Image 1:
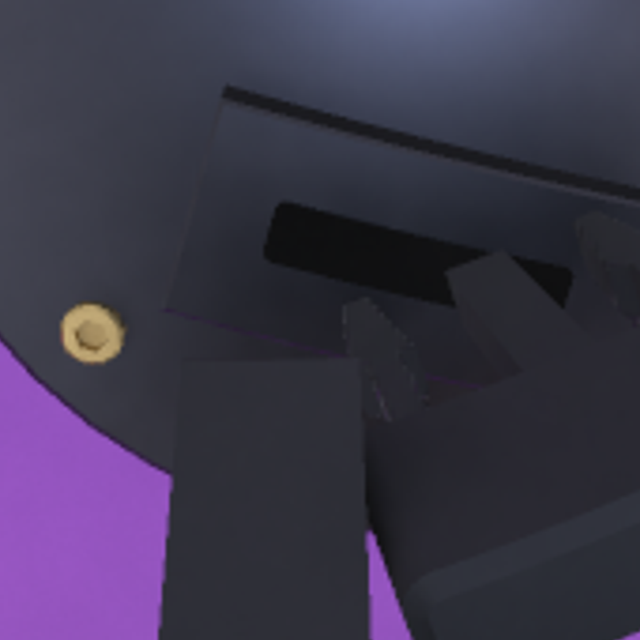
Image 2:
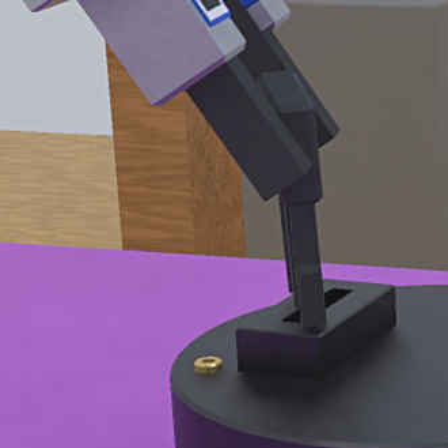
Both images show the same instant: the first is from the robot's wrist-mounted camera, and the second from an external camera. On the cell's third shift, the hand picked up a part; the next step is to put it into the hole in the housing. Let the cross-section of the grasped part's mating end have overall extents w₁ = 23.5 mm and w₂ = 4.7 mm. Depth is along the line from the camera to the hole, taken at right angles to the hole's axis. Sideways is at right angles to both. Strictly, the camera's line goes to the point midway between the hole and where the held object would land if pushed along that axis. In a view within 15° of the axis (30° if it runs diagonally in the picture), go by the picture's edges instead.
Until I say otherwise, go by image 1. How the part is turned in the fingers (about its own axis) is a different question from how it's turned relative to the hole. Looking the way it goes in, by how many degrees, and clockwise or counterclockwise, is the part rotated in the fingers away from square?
It's rotated 16.3° counterclockwise away from square.
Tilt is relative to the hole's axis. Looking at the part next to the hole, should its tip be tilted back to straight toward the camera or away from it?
Its tip should be tilted back away from the camera.
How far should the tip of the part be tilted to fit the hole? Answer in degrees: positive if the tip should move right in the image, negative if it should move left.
+4.2°
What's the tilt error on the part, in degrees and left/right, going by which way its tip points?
4.2° left
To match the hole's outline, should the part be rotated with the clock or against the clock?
with
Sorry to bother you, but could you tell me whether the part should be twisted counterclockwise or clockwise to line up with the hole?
Clockwise
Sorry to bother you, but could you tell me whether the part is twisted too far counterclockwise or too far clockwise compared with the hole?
Counterclockwise
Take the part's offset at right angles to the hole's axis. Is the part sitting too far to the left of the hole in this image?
No
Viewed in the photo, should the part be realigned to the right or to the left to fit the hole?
Left
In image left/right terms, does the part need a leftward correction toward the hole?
Yes
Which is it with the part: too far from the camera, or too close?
Too far from the camera, 3 mm.
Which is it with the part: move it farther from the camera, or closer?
Move it closer to the camera, 3 mm.
